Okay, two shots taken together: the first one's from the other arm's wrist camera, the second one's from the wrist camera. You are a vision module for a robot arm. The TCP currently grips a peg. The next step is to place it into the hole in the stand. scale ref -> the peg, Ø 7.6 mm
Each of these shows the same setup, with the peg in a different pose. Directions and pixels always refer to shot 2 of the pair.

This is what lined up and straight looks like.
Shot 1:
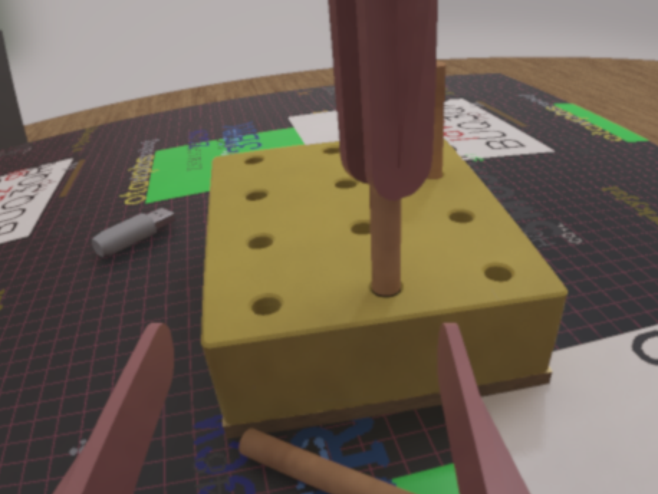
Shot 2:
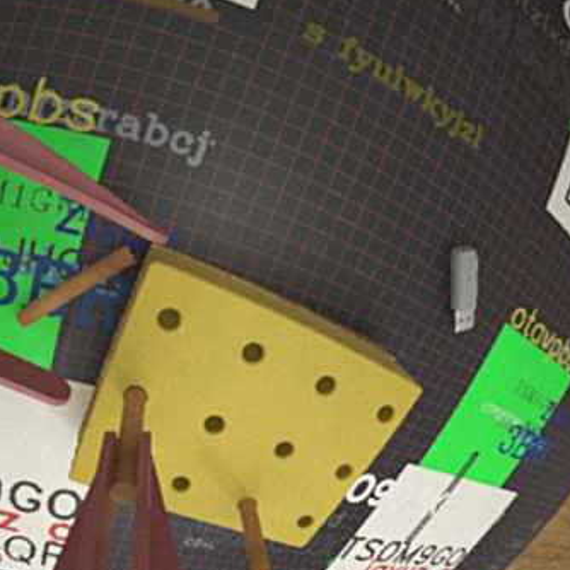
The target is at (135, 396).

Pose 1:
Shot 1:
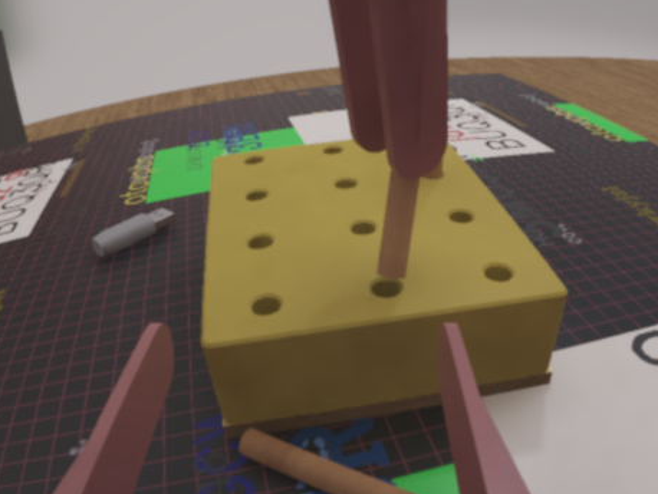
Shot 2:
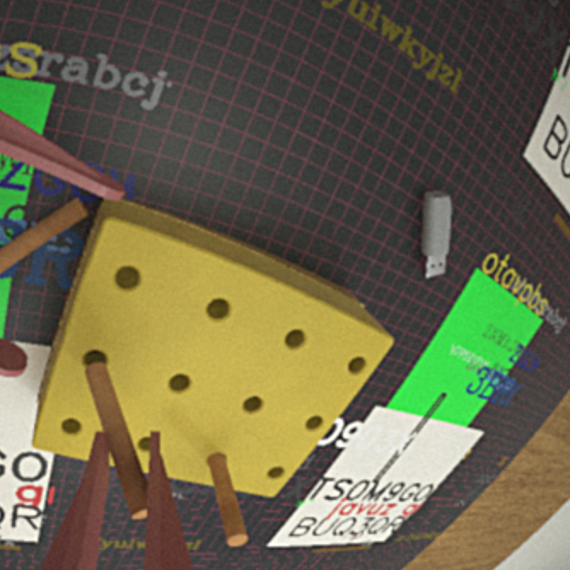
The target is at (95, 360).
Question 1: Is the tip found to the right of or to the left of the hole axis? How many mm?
0 mm
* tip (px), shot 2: (95, 369)
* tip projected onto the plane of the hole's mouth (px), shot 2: (95, 364)

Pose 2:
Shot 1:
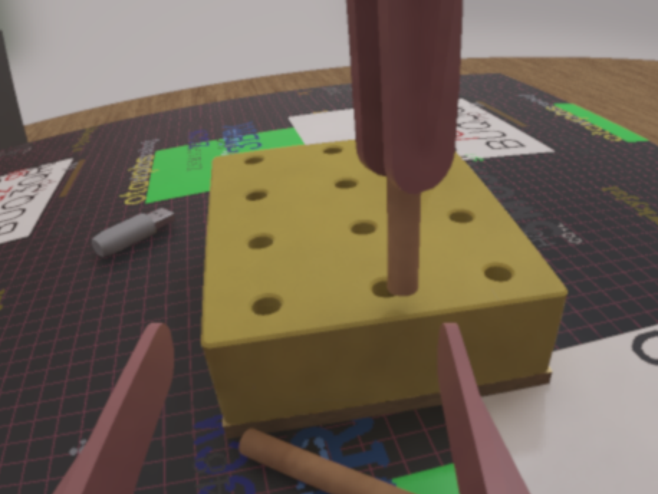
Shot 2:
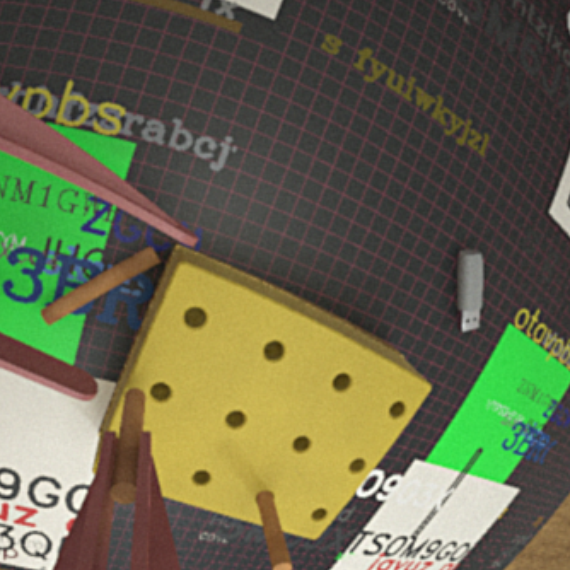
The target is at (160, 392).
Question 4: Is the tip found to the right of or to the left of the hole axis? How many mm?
9 mm left
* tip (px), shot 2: (135, 397)
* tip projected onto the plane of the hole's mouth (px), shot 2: (136, 389)

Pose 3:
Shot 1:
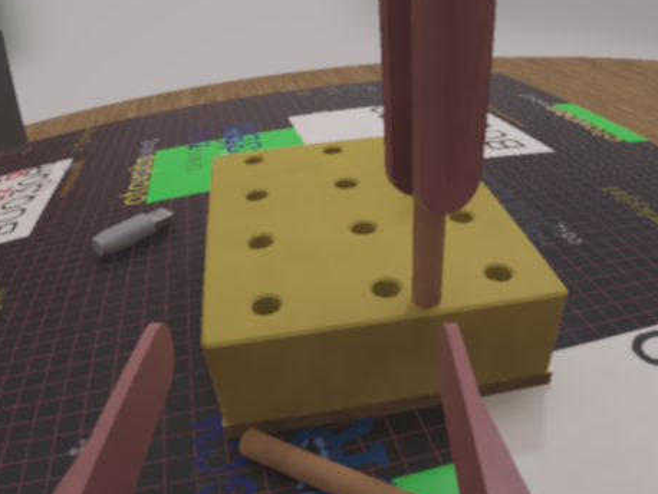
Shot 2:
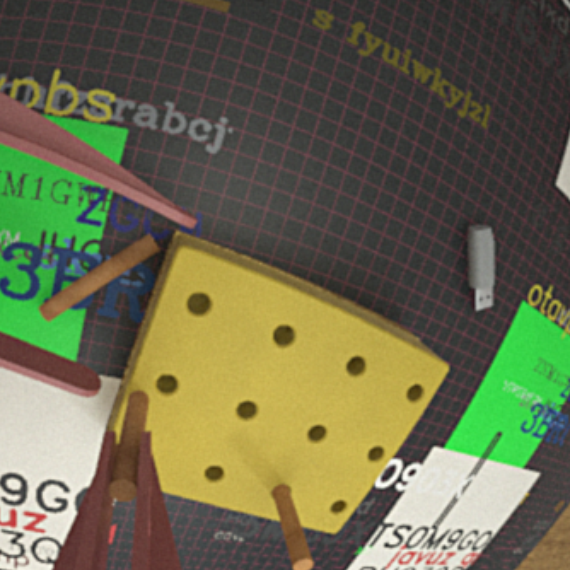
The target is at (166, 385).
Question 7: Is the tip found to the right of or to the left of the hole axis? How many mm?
10 mm left
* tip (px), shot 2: (138, 399)
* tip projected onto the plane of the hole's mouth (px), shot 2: (138, 399)
